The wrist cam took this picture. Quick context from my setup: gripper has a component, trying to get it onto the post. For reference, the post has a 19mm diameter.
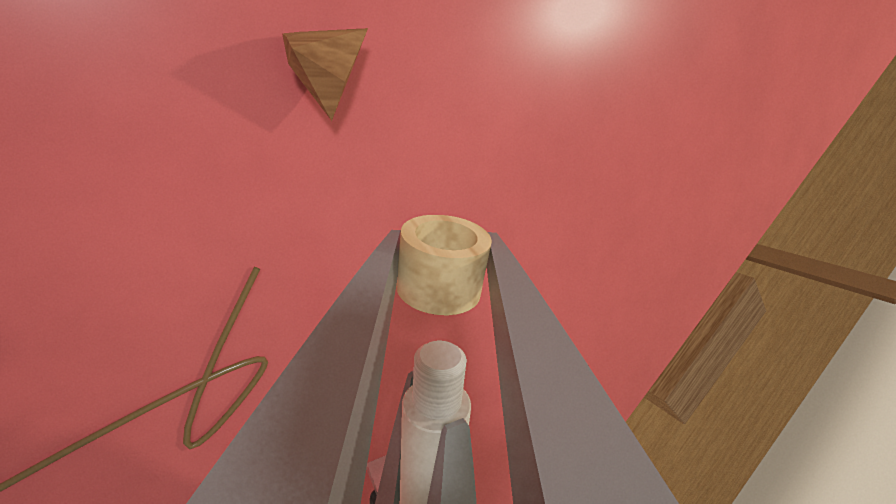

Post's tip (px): [440, 354]
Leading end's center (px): [438, 289]
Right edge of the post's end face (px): [461, 356]
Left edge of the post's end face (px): [419, 353]
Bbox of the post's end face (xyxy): [419, 340, 461, 369]
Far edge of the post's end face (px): [441, 340]
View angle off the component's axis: 56°
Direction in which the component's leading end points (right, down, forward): [-0.13, 0.86, 0.49]
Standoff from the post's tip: 25.3 mm
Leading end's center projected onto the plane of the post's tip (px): [434, 345]
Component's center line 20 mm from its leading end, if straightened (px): [442, 237]
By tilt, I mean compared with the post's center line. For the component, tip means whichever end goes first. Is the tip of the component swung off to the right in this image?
No.
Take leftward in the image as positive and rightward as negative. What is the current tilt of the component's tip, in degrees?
4°
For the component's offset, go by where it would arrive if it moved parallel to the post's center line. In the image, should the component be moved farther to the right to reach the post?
Yes
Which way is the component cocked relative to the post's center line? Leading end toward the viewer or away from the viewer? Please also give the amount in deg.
0°
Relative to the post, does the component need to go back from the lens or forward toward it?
Forward toward the lens, 4.4 mm.
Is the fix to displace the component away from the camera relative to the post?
No
